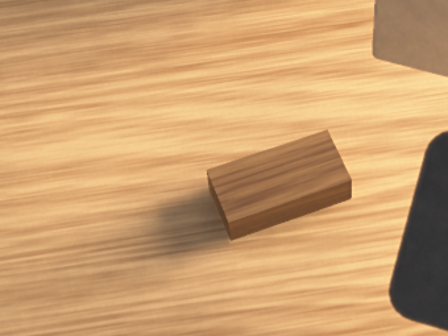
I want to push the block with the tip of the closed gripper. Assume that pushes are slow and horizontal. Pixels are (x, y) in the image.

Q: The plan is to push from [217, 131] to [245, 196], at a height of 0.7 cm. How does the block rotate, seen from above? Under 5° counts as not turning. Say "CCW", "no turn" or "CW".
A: CCW
